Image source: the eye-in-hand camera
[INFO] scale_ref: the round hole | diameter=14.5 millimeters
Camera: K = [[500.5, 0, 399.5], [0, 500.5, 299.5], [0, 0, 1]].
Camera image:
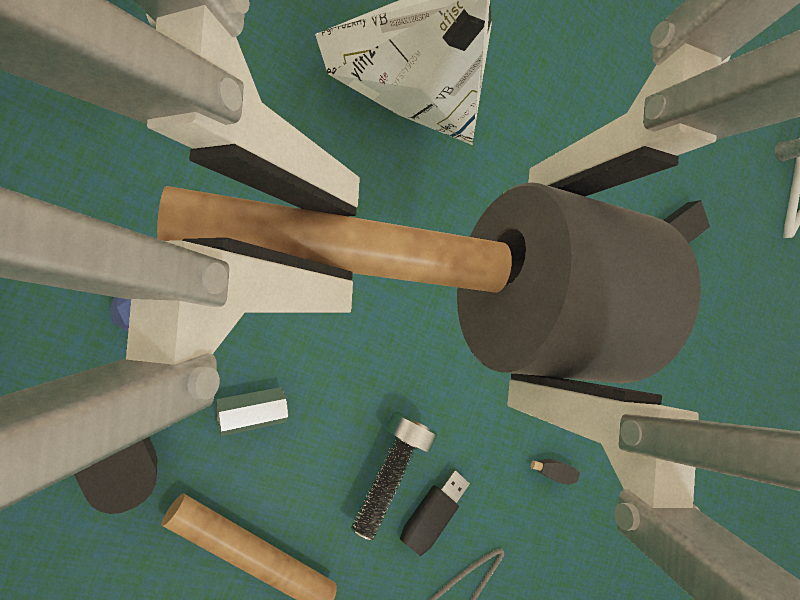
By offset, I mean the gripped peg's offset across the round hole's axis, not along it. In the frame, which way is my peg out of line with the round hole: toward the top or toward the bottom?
bottom
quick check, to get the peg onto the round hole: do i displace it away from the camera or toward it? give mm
toward the camera, 0.9 mm
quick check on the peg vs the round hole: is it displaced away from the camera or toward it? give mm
away from the camera, 0.9 mm
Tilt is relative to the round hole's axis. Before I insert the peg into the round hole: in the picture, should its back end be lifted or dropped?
Lifted
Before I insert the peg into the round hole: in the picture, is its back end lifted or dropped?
Dropped
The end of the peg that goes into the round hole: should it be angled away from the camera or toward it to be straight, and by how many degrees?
Away from the camera, 7°
